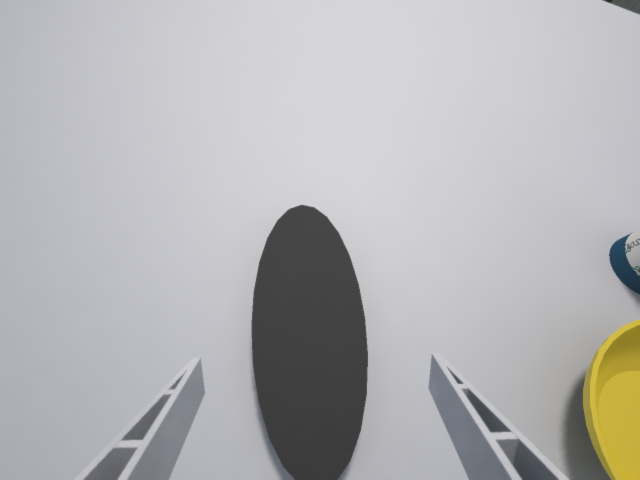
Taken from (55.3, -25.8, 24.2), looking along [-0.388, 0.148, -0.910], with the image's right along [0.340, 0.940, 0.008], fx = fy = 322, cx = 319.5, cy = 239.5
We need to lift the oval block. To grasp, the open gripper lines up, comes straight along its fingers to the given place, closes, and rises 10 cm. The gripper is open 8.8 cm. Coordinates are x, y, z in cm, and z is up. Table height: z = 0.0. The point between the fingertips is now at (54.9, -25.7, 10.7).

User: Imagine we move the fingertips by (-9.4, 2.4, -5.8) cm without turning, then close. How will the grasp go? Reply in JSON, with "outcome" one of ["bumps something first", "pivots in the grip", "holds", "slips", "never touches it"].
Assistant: {"outcome": "never touches it"}

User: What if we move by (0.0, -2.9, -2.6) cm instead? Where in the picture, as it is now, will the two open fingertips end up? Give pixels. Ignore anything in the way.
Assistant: (157, 401) and (354, 397)
